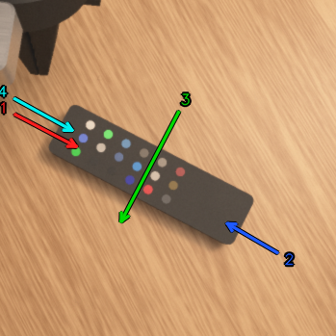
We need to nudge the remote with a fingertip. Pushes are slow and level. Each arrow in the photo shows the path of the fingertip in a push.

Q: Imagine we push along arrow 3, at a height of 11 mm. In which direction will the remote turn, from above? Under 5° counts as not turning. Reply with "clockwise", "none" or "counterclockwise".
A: counterclockwise
